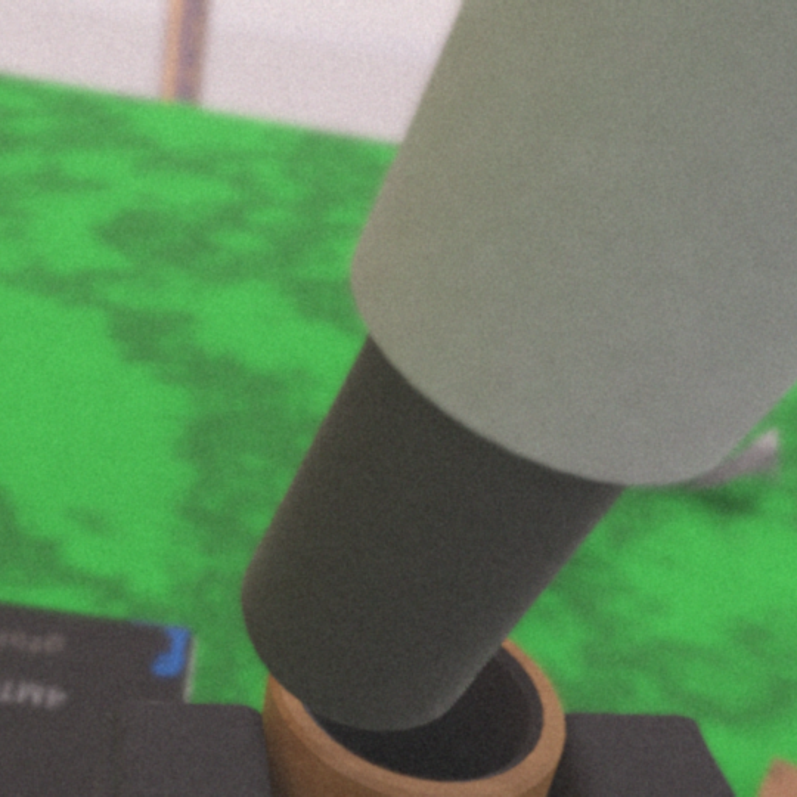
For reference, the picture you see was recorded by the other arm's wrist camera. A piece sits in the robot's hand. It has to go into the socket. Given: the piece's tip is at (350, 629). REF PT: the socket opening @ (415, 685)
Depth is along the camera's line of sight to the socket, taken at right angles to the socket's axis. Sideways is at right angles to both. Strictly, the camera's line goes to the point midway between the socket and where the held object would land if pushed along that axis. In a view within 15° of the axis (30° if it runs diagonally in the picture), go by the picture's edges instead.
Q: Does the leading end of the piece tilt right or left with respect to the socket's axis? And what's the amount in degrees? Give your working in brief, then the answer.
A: Leading end at (350, 629)
30 mm back along its center line: (656, 155)
If it were straight, that would be at (471, 67)
The difference has a component of 198.2 px right
At about 27.3 px/mm, that's 198.2 / 27.3 = 7.3 mm
Its tail end leans asin(7.3 / 30) = 14° that way, so its leading end points left
=> 14° left

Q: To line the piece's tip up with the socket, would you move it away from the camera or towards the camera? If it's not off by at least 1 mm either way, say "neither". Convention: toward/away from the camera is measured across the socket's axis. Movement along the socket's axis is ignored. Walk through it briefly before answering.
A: Leading end at (350, 629), socket at (415, 685)
Gap along the axis ≈ 9.4 mm
Pushed straight in, it lands at (323, 754)
Its miss has a component of 92.9 px towards the camera
Scale that way ≈ 11.82 px/mm
Offset = 92.9 / 11.82 = 7.9 mm
=> Away

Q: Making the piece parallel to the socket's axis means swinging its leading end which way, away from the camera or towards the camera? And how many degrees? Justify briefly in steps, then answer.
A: If it were straight, the piece would be seen about 50° from end-on
It's seen about 43° from end-on
Its tail end leans 50 - 43 = 7° towards the camera, so its leading end points away from the camera
=> 7° towards
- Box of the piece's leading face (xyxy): [242, 541, 455, 730]
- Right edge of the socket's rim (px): (532, 718)
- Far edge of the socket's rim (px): (429, 615)
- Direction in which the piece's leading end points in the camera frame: [-0.24, 0.71, 0.67]
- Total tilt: 16°
